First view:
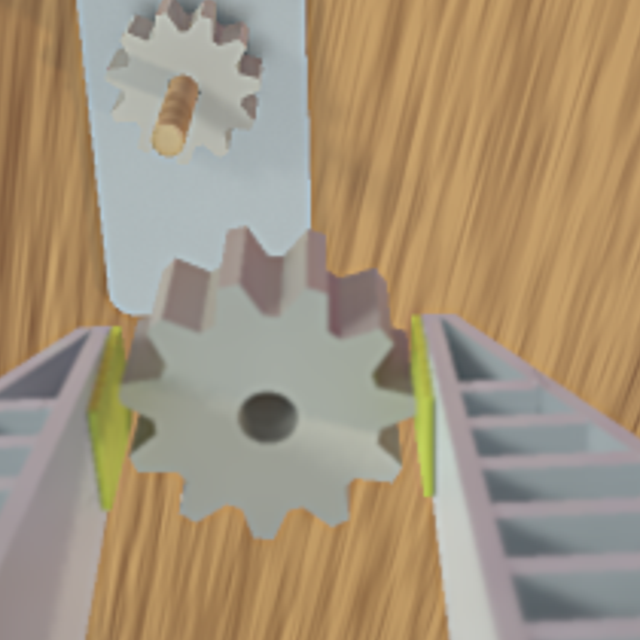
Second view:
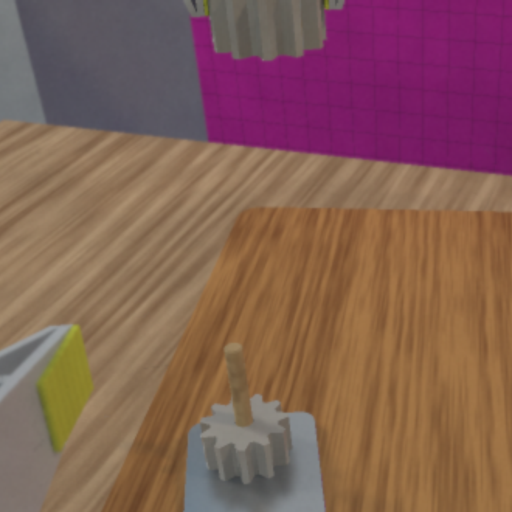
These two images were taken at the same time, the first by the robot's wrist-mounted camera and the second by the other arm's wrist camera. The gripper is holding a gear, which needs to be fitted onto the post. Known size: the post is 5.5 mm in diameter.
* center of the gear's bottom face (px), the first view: (272, 350)
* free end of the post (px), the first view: (167, 141)
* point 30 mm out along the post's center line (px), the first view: (147, 209)
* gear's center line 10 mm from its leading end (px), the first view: (269, 398)
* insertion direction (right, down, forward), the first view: [-0.04, -0.49, 0.87]
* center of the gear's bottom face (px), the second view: (269, 42)
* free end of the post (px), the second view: (232, 346)
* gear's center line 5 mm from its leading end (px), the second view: (267, 22)
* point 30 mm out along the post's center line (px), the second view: (219, 258)
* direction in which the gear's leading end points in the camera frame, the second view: [0.01, 0.80, 0.59]
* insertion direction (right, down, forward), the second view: [0.01, 0.81, 0.59]
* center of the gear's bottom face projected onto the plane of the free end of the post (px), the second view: (297, 329)
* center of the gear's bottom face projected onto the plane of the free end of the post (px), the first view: (287, 104)
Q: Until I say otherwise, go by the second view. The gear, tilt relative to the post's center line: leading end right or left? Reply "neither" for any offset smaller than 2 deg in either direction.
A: neither
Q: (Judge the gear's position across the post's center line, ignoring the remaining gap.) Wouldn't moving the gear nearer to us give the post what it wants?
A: Yes
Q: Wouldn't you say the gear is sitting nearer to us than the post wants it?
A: No
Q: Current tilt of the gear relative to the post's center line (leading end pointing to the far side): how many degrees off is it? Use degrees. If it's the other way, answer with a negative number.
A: 0
